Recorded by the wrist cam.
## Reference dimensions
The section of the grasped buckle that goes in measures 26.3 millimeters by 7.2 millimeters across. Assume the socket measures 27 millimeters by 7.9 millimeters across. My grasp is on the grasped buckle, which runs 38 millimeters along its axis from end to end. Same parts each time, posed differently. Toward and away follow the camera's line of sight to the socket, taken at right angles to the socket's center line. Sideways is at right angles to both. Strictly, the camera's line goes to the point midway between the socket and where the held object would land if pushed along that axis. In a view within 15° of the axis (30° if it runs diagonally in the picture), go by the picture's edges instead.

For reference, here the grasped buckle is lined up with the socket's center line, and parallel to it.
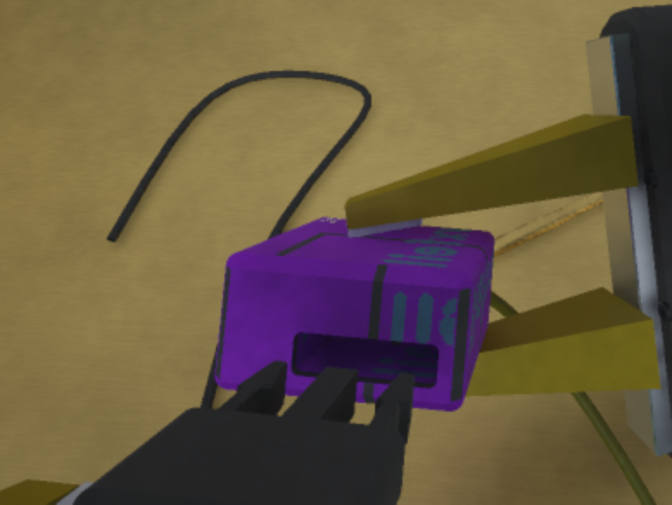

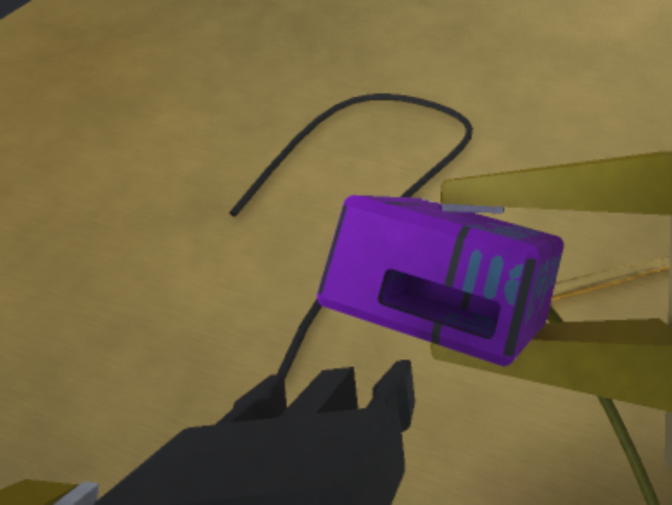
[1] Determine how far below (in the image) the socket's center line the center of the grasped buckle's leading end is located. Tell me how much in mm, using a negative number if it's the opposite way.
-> 5.5

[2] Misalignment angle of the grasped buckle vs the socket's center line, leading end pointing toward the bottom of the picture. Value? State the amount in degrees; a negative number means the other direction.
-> -11

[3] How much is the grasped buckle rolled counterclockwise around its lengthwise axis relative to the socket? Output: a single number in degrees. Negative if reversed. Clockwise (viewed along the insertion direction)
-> 21

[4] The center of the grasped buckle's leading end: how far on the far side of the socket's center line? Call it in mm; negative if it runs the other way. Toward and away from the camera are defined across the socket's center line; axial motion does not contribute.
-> 9.1

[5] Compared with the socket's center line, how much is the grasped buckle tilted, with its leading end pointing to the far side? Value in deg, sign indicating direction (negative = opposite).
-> 4

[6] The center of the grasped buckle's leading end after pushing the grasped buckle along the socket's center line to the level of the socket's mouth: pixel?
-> (412, 347)

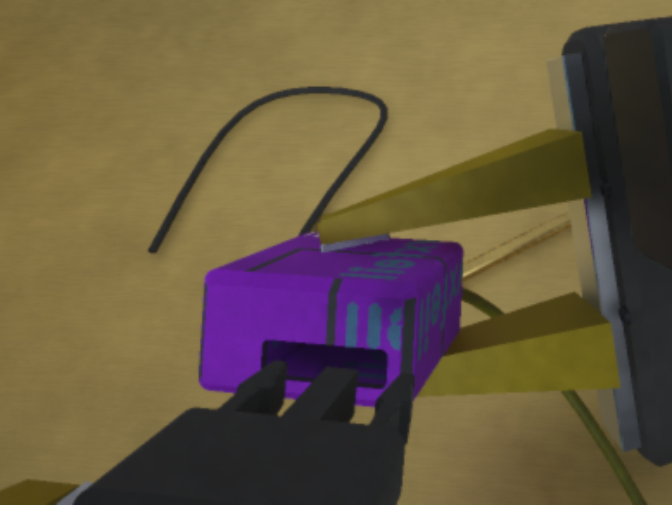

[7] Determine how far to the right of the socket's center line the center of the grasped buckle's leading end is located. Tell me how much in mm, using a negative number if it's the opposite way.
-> 14.3

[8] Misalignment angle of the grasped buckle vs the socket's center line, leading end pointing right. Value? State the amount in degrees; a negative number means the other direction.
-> -4

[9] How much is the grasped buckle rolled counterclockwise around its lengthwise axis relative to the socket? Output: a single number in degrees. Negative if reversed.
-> -2

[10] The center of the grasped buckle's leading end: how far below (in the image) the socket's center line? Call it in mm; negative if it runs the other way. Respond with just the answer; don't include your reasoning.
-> -6.1

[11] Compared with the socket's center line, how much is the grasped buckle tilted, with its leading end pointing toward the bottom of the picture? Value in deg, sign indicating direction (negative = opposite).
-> 0

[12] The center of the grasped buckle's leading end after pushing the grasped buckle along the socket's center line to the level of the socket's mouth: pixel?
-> (391, 336)

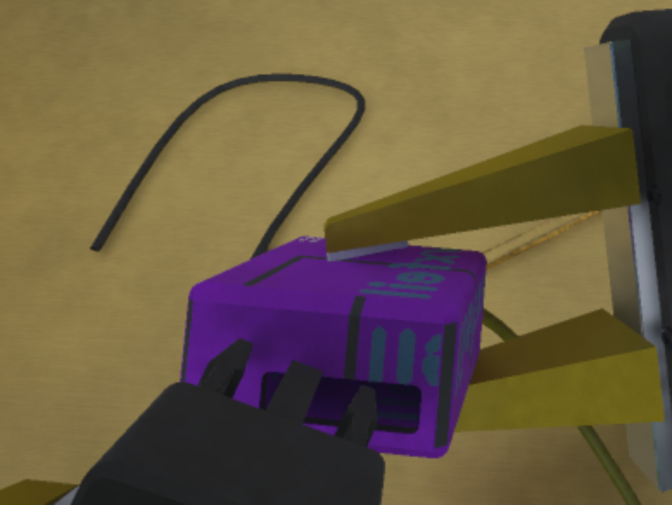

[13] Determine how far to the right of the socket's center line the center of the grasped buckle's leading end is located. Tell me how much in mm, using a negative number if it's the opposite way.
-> -6.9

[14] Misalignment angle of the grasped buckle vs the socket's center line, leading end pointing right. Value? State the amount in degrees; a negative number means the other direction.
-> -10

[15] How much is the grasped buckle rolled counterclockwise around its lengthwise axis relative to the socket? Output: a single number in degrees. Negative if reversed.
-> -20

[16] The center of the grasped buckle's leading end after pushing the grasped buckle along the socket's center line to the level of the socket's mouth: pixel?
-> (305, 378)

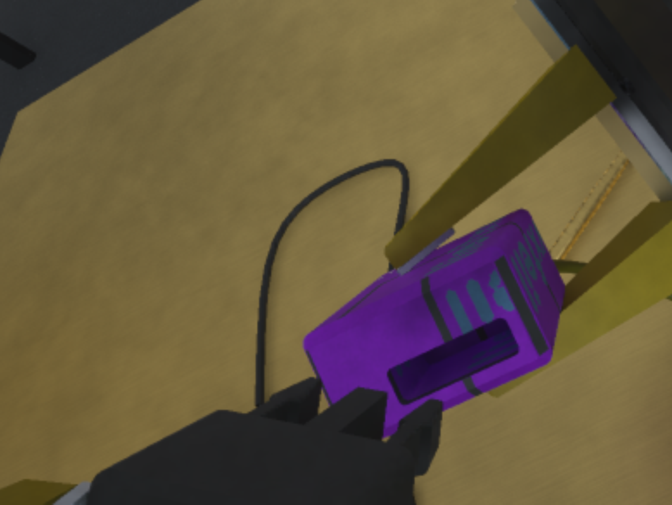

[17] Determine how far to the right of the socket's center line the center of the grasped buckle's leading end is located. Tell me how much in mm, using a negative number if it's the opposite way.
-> -7.5

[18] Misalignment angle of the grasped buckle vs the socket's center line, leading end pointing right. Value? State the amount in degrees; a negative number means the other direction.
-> 4

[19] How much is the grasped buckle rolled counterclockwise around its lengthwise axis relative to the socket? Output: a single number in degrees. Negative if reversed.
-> -31

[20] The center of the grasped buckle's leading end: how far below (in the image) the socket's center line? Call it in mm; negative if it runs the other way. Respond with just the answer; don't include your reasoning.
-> -1.4

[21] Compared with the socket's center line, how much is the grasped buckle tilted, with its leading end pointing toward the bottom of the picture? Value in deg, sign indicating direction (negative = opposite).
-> 8

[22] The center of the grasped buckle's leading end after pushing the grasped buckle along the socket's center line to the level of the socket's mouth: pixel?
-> (415, 352)
